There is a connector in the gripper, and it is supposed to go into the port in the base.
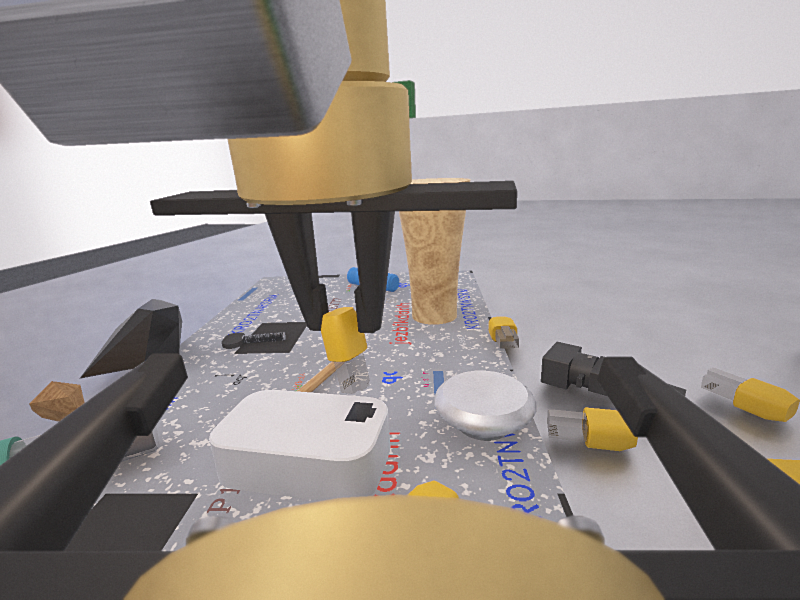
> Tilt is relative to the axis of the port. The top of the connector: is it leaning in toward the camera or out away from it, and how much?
Out away from the camera, 8 degrees

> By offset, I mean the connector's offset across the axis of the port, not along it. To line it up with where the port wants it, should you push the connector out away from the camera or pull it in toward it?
Pull in

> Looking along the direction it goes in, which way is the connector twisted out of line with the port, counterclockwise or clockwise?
It's twisted 20° clockwise out of line.

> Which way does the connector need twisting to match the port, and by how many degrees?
Counterclockwise, 20°

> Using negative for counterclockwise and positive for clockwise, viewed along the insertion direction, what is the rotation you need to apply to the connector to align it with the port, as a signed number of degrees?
-20°

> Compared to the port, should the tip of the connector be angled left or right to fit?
Left.
